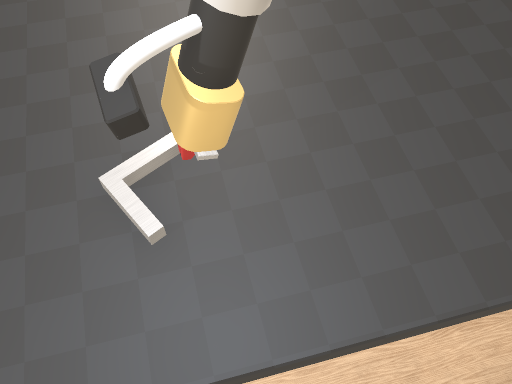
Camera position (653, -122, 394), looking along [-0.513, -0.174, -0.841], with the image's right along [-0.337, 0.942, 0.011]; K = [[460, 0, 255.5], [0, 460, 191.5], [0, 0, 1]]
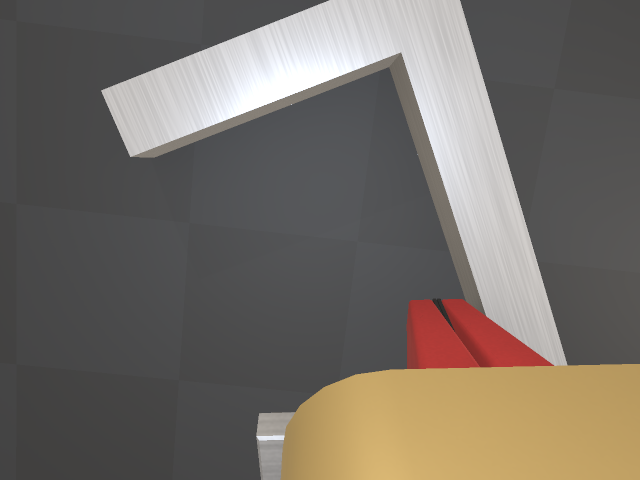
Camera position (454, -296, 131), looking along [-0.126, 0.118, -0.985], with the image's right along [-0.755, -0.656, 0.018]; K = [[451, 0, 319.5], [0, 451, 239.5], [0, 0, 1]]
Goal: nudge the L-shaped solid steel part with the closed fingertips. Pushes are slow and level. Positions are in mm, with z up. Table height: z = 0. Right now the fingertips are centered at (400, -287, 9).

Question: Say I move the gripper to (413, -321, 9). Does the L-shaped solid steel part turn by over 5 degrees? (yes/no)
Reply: yes
